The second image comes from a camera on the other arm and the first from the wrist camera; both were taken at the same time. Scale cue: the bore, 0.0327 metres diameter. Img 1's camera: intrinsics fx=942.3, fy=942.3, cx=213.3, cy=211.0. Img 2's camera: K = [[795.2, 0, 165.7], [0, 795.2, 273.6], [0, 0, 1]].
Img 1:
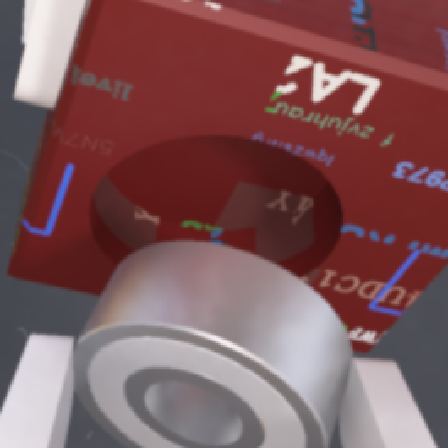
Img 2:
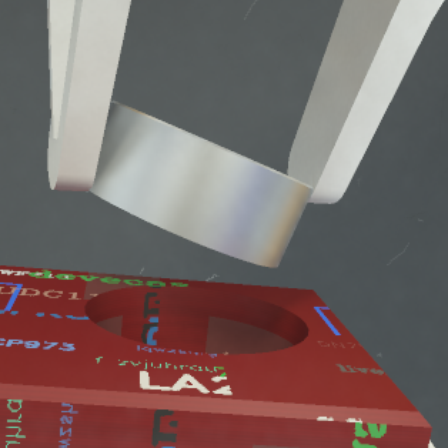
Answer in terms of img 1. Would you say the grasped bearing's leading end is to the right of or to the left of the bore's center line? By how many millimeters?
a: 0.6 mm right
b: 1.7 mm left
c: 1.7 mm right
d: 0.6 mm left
c
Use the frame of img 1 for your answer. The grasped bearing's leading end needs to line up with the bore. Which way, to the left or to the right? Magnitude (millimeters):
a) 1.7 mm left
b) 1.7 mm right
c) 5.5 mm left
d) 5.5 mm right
a
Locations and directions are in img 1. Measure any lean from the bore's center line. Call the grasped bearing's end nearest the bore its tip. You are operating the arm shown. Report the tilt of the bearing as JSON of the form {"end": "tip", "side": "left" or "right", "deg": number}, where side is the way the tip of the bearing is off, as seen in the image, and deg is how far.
{"end": "tip", "side": "right", "deg": 18}
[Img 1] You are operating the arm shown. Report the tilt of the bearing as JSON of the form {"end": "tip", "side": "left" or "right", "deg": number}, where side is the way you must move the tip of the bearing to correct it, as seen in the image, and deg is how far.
{"end": "tip", "side": "left", "deg": 18}
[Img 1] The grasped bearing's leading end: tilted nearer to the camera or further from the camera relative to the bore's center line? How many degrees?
4° further
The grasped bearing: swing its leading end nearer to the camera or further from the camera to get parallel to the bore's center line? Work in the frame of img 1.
Nearer
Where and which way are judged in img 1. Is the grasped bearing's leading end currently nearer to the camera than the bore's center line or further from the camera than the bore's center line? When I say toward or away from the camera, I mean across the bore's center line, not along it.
Further
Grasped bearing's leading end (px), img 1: (227, 332)
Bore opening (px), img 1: (215, 224)
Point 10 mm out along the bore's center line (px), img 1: (214, 288)
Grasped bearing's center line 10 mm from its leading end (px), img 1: (200, 397)
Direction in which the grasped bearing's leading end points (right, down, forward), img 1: [0.33, -0.68, 0.66]
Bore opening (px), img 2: (196, 315)
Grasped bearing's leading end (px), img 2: (179, 222)
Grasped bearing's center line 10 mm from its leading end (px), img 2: (206, 159)
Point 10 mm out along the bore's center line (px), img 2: (203, 248)
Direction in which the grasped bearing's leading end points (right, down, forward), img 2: [-0.39, 0.90, 0.17]
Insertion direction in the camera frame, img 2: [-0.09, 0.97, 0.24]
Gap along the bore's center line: 12.7 mm
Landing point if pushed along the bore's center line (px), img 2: (171, 304)
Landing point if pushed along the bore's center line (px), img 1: (228, 251)
